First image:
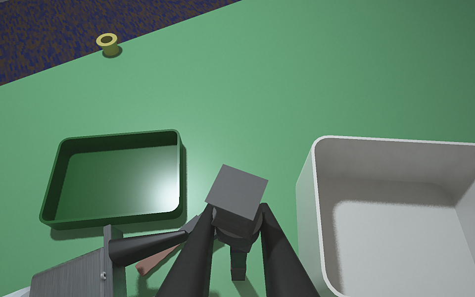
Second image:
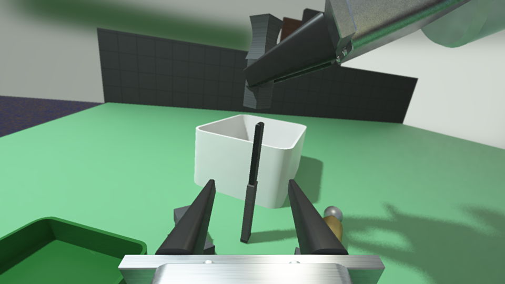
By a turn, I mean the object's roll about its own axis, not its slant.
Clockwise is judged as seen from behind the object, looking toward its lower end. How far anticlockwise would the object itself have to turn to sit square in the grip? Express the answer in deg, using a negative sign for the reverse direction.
+22
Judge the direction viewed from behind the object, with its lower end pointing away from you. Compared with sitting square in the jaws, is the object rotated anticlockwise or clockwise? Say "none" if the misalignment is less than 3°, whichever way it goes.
clockwise
